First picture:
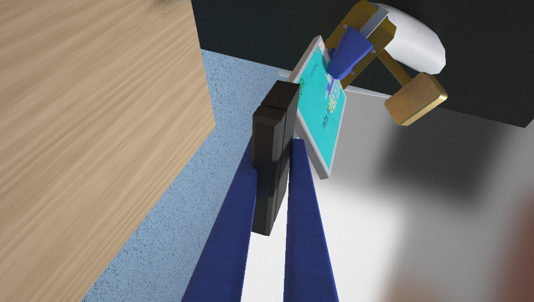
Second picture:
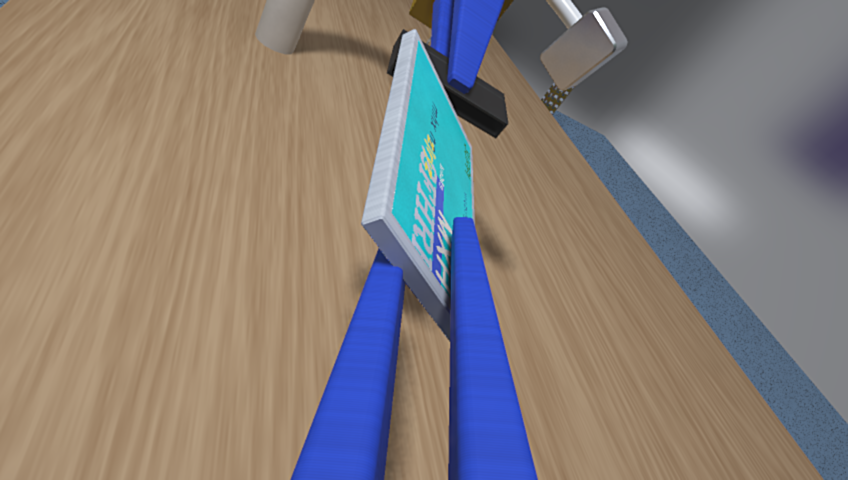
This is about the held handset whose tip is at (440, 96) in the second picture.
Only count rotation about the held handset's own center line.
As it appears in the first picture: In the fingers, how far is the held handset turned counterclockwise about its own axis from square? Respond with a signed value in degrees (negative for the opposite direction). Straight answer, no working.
-28
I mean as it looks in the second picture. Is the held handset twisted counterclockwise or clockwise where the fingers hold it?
Counterclockwise
